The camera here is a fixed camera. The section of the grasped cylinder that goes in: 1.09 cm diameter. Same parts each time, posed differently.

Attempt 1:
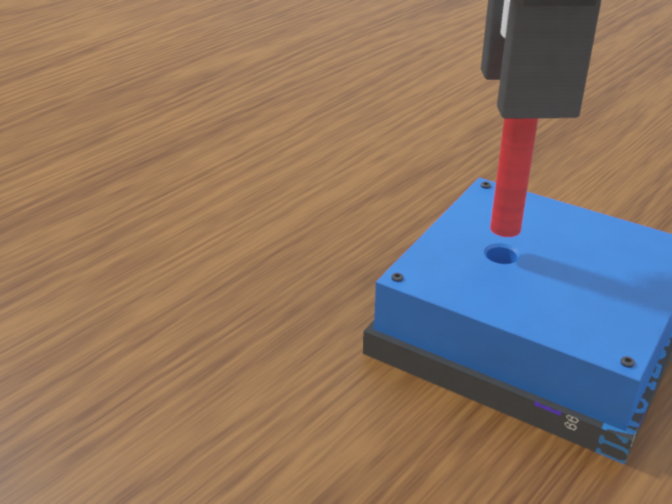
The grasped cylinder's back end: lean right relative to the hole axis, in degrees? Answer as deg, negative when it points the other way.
0

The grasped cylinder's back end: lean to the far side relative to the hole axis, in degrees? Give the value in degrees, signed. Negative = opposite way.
0

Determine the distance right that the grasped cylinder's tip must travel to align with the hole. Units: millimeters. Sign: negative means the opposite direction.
0.0

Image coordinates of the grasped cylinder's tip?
[505, 228]

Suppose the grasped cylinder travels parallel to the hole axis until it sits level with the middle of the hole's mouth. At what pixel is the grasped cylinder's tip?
[502, 253]

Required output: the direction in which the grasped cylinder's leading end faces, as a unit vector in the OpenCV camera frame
[0.00, 0.82, 0.57]

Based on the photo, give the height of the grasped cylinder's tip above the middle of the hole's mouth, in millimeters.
10.7 mm

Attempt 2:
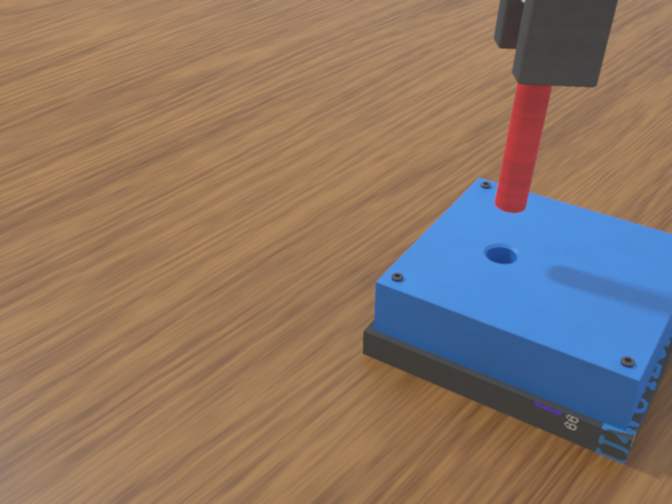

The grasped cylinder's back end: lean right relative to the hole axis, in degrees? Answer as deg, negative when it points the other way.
3

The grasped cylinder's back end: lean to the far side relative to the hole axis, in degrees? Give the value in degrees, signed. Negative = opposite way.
1

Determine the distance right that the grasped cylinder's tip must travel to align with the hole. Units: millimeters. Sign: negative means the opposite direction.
-0.4

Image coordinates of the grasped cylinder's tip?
[510, 204]

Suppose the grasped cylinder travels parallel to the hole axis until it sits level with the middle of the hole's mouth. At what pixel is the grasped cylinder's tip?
[502, 256]

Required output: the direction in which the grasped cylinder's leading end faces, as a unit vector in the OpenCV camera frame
[-0.06, 0.82, 0.56]

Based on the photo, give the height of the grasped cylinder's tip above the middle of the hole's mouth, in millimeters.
21.7 mm

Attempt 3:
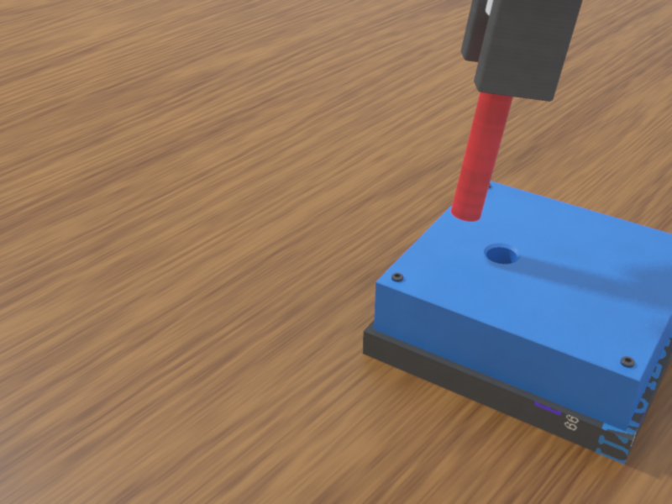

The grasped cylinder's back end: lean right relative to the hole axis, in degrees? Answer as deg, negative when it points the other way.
7

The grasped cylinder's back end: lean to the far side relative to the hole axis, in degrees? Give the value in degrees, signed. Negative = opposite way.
5

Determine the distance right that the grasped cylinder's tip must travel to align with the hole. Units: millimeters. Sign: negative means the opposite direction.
14.6

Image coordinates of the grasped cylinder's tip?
[465, 213]

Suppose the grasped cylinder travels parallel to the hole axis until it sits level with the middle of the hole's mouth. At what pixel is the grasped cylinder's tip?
[462, 247]

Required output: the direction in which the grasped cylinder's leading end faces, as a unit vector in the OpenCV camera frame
[-0.14, 0.84, 0.52]

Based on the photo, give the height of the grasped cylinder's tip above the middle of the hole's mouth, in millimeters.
14.5 mm

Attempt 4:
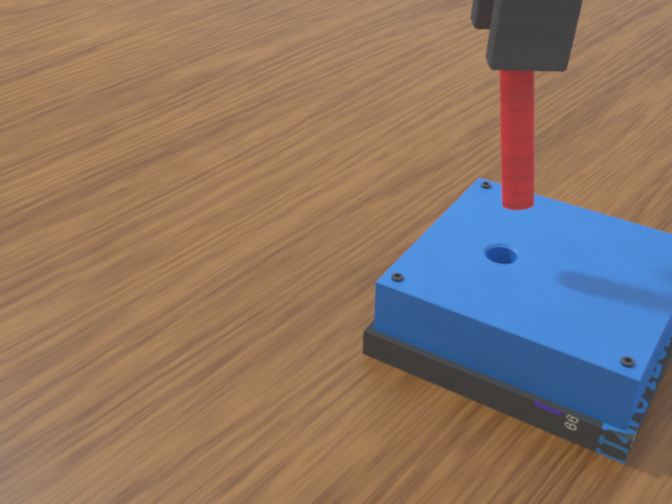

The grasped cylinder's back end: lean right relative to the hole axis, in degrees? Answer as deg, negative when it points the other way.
-8

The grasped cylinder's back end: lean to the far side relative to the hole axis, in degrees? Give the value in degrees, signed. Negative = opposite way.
9

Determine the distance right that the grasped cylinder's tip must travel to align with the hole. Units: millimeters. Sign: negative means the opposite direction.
-3.0

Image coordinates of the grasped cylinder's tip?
[518, 204]

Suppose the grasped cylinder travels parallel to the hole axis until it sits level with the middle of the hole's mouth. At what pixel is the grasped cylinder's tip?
[509, 260]

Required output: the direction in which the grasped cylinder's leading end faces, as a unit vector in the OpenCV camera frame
[0.10, 0.91, 0.41]

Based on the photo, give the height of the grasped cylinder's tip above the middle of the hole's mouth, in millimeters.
23.6 mm

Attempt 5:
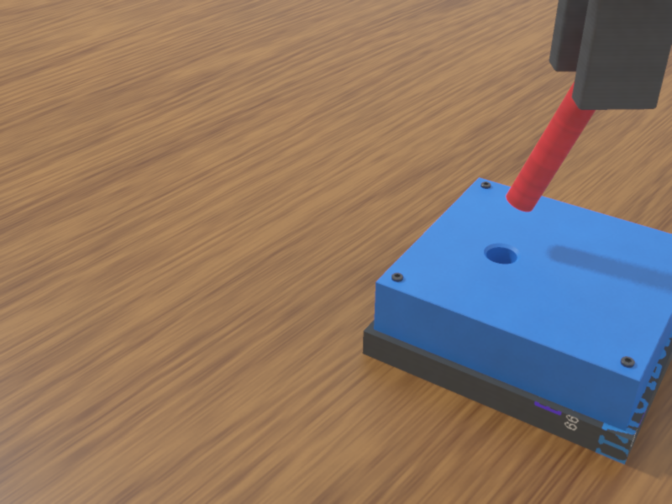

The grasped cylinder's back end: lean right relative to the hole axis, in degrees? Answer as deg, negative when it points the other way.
20

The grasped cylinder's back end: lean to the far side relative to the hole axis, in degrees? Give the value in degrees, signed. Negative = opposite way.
-1

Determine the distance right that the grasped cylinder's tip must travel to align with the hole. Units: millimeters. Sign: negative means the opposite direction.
-3.5

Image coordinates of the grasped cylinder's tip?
[519, 202]

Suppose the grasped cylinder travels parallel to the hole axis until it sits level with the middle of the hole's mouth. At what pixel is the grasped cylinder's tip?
[513, 240]

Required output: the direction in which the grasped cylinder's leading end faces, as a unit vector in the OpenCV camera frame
[-0.33, 0.72, 0.62]

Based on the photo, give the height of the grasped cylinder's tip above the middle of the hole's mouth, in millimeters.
16.6 mm
